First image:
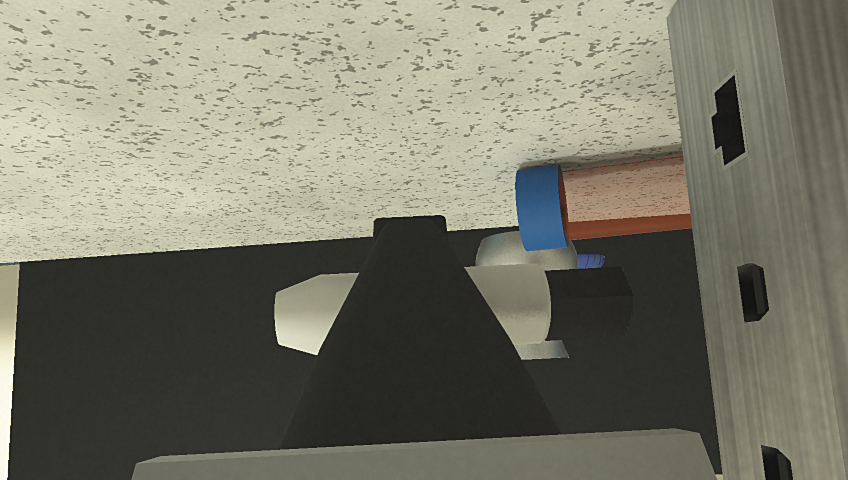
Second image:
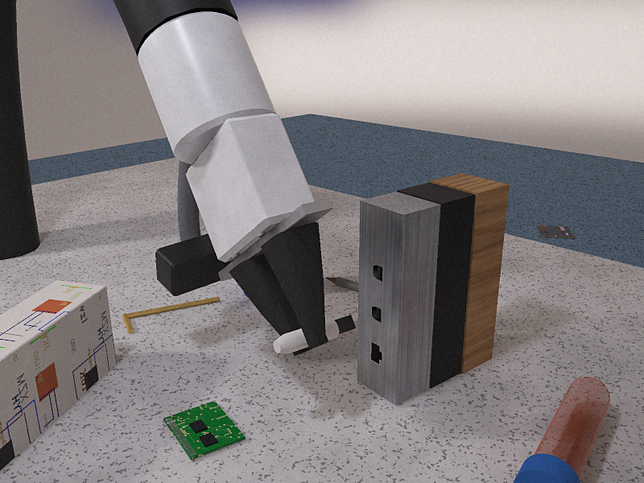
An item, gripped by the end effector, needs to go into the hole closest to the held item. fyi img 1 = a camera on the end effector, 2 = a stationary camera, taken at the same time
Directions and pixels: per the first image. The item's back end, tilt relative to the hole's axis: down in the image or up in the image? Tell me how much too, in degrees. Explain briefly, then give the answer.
Leading end at (623, 298)
30 mm back along its center line: (415, 310)
If it were straight, that would be at (414, 308)
The difference has a component of 1.9 px down in the image
At about 7.11 px/mm, that's 1.9 / 7.11 = 0.3 mm
Its back end leans asin(0.3 / 30) = 1° that way, so its leading end points up in the image
So: 1° down
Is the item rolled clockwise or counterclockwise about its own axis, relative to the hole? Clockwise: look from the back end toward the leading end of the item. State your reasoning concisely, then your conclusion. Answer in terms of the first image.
Across its leading end, its midline runs from (614, 277) to (631, 319)
Matched to the hole, that would run from (619, 270) to (626, 325)
So it's rolled about 36° counterclockwise
So: Counterclockwise
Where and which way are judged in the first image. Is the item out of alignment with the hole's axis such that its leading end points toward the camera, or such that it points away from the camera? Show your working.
If it were straight, the item would be seen about 73° from end-on
It's seen about 69° from end-on
Its back end leans 73 - 69 = 4° toward the camera, so its leading end points away from the camera
So: Away
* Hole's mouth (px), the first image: (752, 291)
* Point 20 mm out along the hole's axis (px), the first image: (616, 298)
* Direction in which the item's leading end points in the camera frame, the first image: [1.00, -0.05, 0.09]
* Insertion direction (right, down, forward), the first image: [1.00, -0.05, 0.02]
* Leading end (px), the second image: (350, 322)
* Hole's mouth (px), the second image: (376, 313)
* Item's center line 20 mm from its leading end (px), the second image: (321, 332)
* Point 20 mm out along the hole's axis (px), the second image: (350, 323)
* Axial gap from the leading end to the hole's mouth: 19.4 mm
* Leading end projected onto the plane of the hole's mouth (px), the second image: (375, 313)
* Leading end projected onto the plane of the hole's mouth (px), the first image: (756, 291)
